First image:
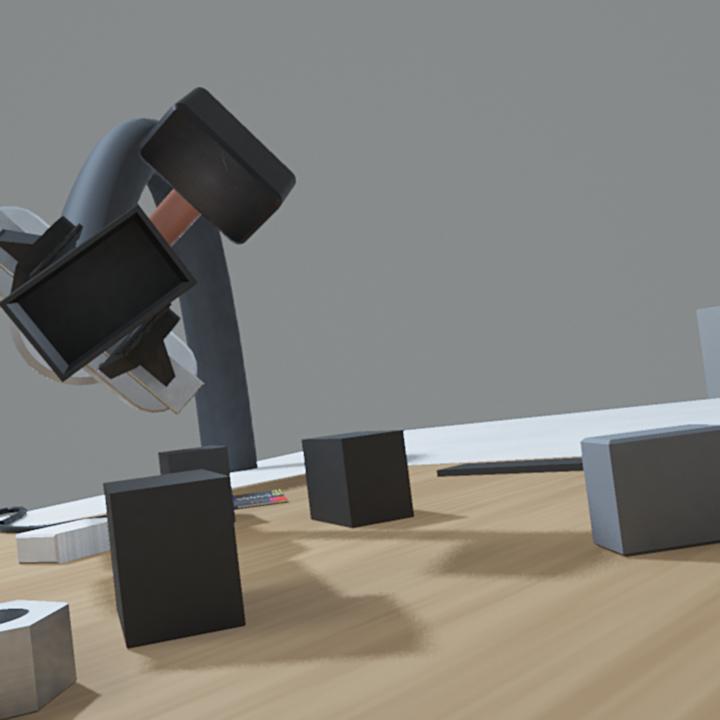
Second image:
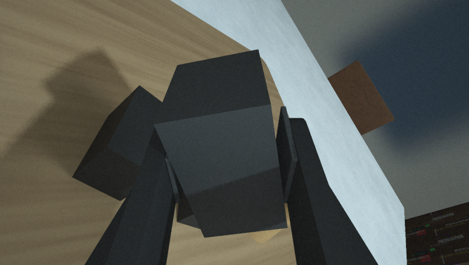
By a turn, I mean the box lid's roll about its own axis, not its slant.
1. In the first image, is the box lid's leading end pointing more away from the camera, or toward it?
Toward

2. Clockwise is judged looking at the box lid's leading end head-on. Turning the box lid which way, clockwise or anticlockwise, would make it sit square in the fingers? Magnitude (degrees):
Anticlockwise, 11°

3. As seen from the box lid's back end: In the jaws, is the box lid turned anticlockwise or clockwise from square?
Anticlockwise

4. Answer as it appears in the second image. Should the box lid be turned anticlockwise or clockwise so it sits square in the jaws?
Clockwise
